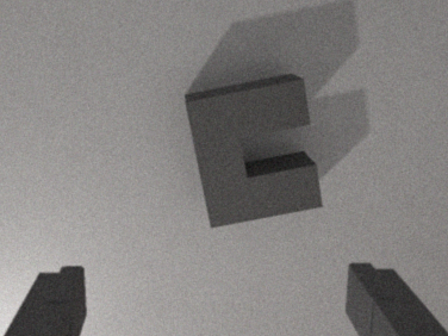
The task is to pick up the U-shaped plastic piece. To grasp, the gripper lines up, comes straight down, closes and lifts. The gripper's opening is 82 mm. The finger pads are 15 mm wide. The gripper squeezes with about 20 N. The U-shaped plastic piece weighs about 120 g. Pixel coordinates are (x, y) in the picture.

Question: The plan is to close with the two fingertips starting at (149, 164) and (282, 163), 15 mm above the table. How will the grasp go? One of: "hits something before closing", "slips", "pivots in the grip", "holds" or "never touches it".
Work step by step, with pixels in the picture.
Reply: Way in: a finger hits the U-shaped plastic piece at (289, 184).
Answer: hits something before closing
